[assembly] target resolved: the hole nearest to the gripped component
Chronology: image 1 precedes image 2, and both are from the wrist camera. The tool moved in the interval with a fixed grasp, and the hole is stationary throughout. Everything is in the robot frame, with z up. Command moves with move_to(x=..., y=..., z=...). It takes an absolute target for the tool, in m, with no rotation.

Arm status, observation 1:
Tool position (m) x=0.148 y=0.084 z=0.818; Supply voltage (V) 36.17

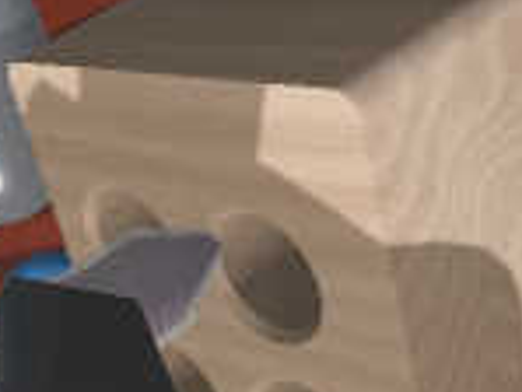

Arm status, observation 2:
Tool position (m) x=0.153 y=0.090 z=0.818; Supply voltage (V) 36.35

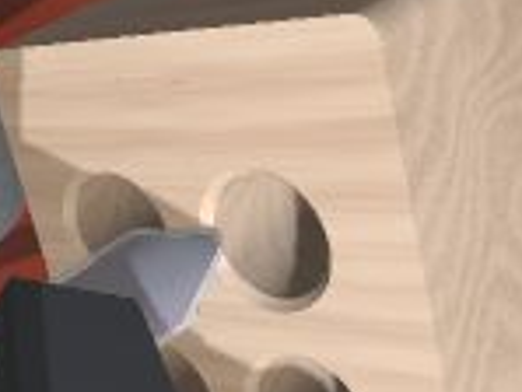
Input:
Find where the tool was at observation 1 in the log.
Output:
x=0.148 y=0.084 z=0.818
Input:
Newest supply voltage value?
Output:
36.35 V
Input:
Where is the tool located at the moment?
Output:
x=0.153 y=0.090 z=0.818
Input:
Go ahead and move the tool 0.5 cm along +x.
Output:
move_to(x=0.158, y=0.090, z=0.818)
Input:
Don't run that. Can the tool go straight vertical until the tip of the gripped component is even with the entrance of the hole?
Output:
move_to(x=0.153, y=0.090, z=0.818)
